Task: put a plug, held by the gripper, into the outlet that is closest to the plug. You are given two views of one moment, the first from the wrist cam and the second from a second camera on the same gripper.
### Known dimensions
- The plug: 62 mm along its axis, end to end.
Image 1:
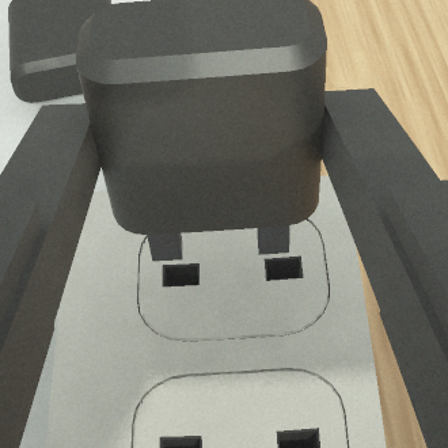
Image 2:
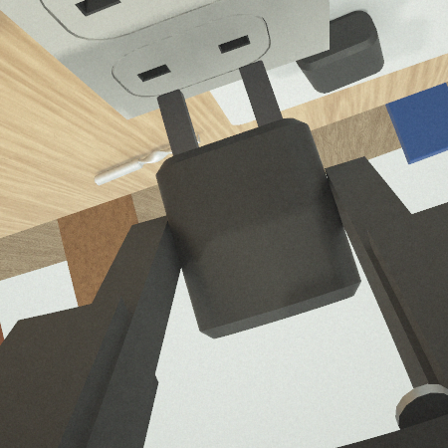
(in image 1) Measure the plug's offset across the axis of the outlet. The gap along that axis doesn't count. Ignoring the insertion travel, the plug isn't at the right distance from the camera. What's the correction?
Bring it closer to the camera.
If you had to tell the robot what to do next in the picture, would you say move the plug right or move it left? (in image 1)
I'd say move it right.
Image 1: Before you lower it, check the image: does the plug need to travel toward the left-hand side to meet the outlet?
No
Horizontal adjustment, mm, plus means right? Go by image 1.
2.1 mm
